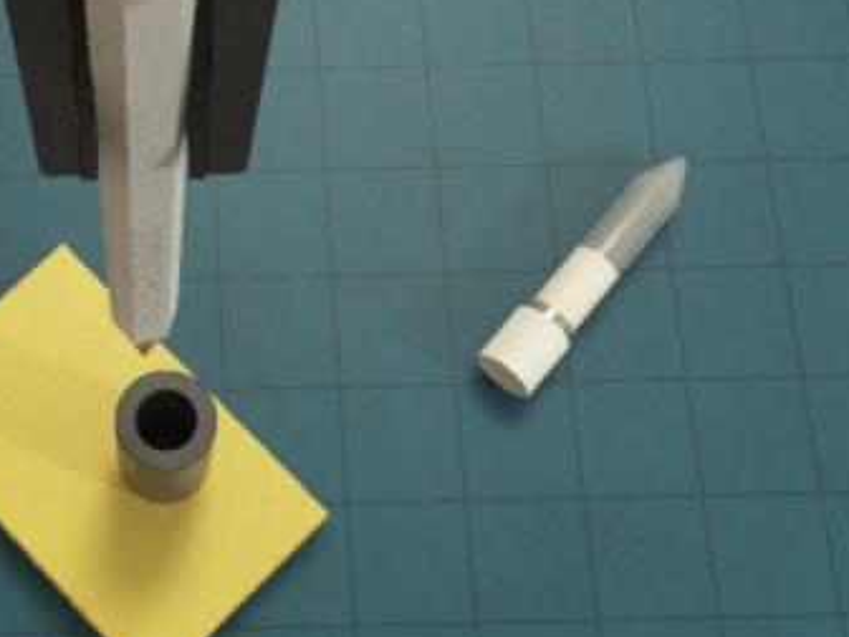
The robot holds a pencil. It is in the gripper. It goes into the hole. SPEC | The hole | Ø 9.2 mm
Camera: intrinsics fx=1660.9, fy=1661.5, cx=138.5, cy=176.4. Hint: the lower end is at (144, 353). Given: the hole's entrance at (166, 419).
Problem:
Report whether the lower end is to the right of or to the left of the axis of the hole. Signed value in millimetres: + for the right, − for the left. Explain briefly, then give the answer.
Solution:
Lower end at (144, 353), hole at (166, 419)
Gap along the axis ≈ 15.4 mm
Pushed straight in, it lands at (144, 378)
Its miss has a component of 21.5 px to the left
Scale that way ≈ 6.88 px/mm
Offset = 21.5 / 6.88 = 3.1 mm
Answer: -3.1

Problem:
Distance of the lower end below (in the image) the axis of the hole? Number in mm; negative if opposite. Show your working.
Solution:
Lower end at (144, 353), hole at (166, 419)
Gap along the axis ≈ 15.4 mm
Pushed straight in, it lands at (144, 378)
Its miss has a component of 41.0 px toward the top of the picture
Scale that way ≈ 6.77 px/mm
Offset = 41.0 / 6.77 = 6.1 mm
Answer: -6.1

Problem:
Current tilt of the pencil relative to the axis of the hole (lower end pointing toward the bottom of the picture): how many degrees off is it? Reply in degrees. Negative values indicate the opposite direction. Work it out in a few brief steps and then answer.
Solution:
Lower end at (144, 353)
50 mm back along its center line: (143, 240)
If it were straight, that would be at (143, 240)
The difference has a component of 0.0 px toward the top of the picture
At about 8.73 px/mm, that's 0.0 / 8.73 = 0.0 mm
Its rear end leans asin(0.0 / 50) = 0° that way
Answer: 0

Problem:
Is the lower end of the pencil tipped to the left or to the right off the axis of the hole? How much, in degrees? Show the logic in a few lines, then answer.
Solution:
Lower end at (144, 353)
50 mm back along its center line: (143, 240)
If it were straight, that would be at (143, 240)
The difference has a component of 0.0 px to the right
At about 9.17 px/mm, that's 0.0 / 9.17 = 0.0 mm
Its rear end leans asin(0.0 / 50) = 0° that way
Answer: 0 degrees
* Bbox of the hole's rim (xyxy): [134, 388, 197, 451]
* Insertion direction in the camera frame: [0.00, 0.35, 0.94]
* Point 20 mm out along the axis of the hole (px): (167, 388)
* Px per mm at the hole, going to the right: 6.9
